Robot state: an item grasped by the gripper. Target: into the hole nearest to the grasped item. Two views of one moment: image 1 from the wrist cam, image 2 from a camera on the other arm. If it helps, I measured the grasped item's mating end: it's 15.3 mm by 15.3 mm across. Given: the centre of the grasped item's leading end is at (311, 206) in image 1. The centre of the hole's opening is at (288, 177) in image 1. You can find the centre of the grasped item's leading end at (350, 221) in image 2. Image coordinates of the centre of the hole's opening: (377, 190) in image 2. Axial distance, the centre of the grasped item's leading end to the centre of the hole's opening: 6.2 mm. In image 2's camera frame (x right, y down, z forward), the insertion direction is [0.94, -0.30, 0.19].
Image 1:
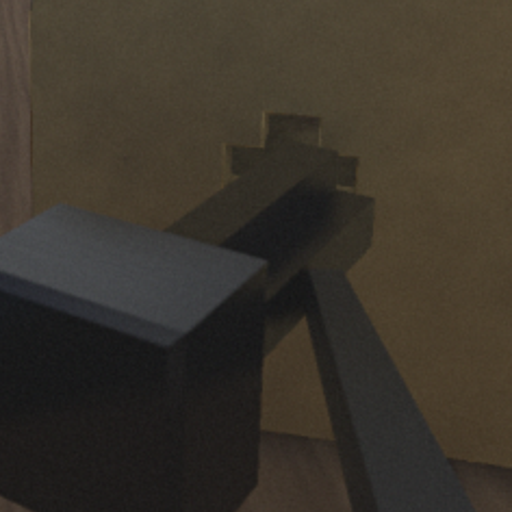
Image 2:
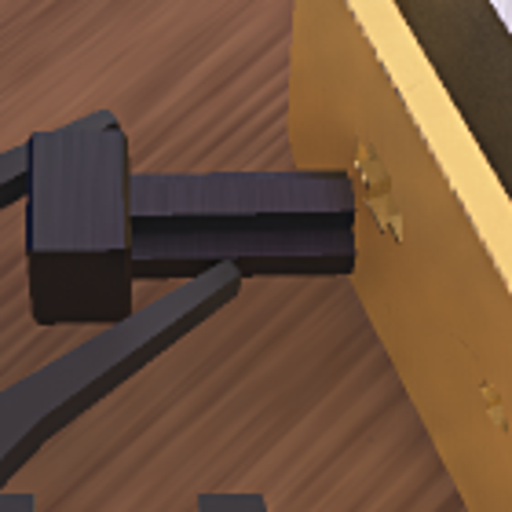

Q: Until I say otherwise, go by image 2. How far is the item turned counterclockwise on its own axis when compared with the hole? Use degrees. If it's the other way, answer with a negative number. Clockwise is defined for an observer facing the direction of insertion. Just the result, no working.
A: 1
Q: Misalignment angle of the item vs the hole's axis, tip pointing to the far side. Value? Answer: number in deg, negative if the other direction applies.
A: -8
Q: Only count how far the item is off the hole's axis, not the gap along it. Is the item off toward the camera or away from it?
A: toward
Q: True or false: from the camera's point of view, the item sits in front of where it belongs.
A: True
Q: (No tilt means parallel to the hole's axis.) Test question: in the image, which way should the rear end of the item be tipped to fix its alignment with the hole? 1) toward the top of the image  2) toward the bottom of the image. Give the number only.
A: 2
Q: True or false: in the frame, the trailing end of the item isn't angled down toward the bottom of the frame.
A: True
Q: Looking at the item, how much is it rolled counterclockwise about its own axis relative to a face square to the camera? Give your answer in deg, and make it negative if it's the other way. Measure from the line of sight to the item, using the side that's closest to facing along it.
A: 33
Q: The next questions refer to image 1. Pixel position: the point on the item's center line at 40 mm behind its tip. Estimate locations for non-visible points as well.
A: (124, 366)
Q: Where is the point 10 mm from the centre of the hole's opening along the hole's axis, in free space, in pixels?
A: (280, 212)
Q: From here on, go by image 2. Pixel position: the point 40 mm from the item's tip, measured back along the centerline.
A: (89, 227)
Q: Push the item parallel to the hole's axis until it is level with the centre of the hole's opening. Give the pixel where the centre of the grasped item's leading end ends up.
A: (386, 209)
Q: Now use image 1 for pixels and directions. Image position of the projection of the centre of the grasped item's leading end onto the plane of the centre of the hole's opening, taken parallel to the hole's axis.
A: (315, 185)
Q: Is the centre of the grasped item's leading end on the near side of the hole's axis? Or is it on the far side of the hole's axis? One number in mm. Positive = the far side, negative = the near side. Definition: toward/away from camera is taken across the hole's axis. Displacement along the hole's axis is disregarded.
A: 0
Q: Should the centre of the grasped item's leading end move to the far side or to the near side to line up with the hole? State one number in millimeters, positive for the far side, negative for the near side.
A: 0
